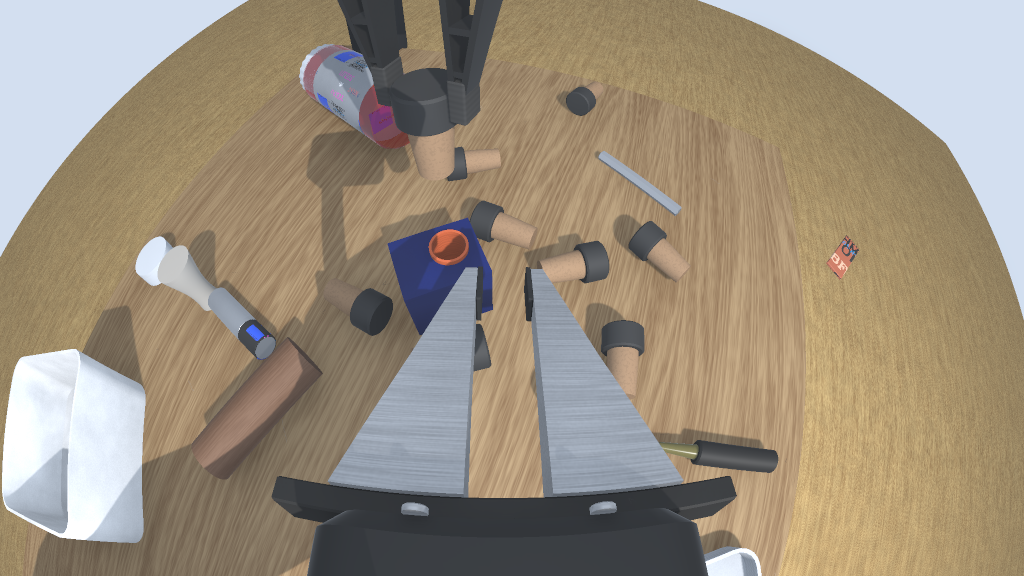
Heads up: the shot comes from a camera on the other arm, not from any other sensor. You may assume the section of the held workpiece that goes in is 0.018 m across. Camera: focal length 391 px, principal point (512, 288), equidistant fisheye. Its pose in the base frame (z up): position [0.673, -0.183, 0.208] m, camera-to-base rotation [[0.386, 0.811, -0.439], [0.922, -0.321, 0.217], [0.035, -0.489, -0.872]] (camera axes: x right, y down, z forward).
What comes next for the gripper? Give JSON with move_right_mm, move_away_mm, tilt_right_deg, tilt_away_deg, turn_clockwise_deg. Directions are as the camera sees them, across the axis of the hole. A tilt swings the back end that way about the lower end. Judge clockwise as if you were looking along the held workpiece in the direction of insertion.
{"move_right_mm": -0.2, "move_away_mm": 0.0, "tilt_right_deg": 0, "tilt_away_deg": 0, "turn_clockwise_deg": 0}
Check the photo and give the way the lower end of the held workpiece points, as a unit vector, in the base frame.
[0.00, 0.00, -1.00]
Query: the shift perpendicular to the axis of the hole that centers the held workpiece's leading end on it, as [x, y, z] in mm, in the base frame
[0.0, -0.2, 0.0]
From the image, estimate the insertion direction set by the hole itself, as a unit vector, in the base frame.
[0.00, 0.00, -1.00]
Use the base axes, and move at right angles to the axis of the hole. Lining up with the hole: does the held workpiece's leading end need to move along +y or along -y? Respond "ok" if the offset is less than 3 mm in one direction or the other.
ok
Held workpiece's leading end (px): (436, 167)
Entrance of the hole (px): (448, 245)
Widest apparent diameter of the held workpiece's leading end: 36 px
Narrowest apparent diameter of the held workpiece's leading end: 24 px
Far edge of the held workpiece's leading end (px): (434, 156)
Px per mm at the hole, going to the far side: 1.5
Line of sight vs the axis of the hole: 36°
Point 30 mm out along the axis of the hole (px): (442, 208)
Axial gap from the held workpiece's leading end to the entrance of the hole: 56.0 mm
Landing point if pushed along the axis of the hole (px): (448, 245)
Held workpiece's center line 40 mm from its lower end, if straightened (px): (424, 86)
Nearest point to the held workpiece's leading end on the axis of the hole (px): (435, 167)
